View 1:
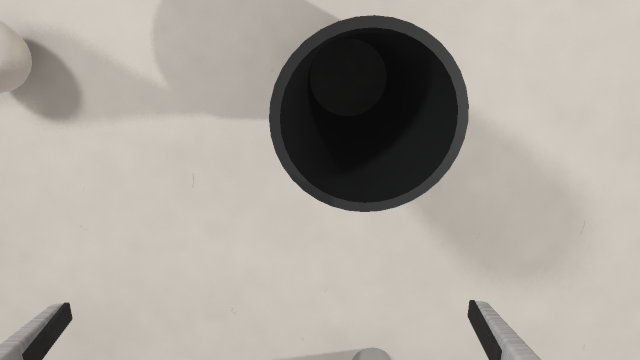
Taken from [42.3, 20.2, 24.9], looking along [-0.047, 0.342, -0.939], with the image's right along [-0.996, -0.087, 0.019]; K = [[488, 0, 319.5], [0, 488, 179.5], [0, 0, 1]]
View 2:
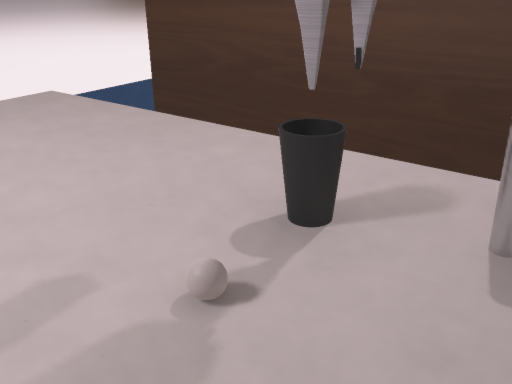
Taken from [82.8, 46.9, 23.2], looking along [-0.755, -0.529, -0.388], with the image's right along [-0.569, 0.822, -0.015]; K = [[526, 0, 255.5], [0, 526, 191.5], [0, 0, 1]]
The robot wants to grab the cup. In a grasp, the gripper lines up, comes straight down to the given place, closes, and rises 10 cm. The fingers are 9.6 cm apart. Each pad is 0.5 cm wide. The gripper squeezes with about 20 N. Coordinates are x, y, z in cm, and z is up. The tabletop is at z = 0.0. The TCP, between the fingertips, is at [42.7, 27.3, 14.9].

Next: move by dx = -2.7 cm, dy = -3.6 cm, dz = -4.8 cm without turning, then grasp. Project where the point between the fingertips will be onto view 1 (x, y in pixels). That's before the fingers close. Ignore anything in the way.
[374, 126]

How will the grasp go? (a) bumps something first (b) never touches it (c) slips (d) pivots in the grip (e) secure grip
b
